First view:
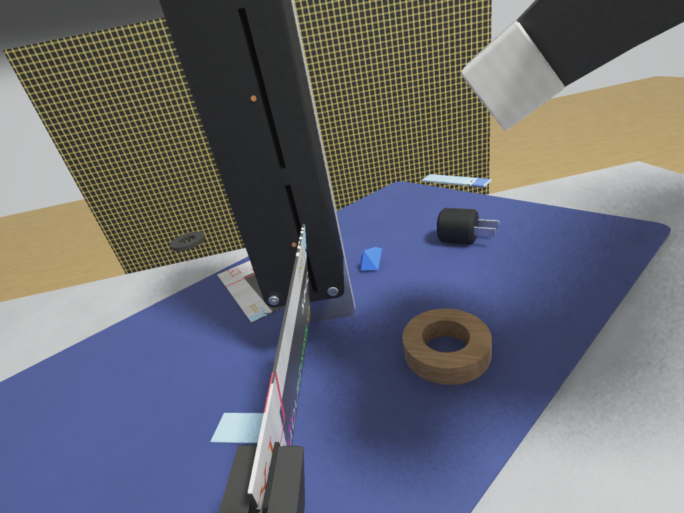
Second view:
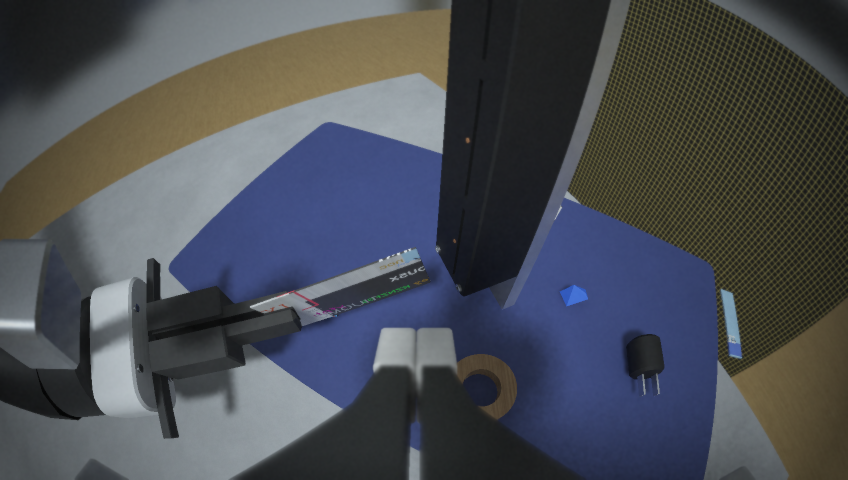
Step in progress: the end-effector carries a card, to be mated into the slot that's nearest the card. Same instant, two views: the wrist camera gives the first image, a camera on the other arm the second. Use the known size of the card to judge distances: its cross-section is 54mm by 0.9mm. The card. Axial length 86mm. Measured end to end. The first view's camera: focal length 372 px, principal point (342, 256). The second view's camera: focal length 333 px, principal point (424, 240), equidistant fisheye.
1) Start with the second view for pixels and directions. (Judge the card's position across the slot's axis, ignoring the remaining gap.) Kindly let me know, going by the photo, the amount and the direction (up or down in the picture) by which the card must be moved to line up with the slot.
Up, 4.6 mm

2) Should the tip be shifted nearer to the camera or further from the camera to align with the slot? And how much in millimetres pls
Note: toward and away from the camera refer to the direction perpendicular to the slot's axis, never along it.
3.3 mm nearer

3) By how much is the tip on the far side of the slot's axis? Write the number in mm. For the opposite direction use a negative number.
3.3

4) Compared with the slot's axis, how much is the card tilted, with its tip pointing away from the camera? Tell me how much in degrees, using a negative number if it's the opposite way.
-14

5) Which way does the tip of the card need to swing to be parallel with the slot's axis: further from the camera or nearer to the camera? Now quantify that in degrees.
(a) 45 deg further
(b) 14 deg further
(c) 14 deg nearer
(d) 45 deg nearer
b

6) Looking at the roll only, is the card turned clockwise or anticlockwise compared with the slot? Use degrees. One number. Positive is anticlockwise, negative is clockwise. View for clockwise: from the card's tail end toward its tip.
-12

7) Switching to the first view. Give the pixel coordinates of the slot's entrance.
(302, 243)

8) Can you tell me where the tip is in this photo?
(306, 275)

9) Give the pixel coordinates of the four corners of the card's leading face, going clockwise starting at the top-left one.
(302, 226), (305, 226), (310, 313), (308, 313)

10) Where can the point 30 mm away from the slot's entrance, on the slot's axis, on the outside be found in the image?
(296, 279)

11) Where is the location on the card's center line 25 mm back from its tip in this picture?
(298, 324)

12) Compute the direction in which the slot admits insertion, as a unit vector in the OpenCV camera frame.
[-0.01, -0.49, 0.87]

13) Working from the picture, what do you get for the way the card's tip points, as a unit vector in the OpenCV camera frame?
[0.05, -0.68, 0.73]

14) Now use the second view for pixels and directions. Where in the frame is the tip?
(424, 267)

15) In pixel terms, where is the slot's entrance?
(458, 246)

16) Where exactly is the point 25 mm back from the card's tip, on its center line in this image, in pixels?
(378, 283)

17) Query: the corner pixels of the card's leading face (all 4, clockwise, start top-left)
(416, 247), (430, 280), (430, 281), (416, 249)

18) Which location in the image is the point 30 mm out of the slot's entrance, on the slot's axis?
(403, 264)

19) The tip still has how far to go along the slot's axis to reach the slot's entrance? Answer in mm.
19.5 mm

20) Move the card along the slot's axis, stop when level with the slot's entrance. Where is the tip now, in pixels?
(458, 255)

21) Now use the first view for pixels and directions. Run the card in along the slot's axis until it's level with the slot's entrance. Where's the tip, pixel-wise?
(309, 252)

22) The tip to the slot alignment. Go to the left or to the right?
left
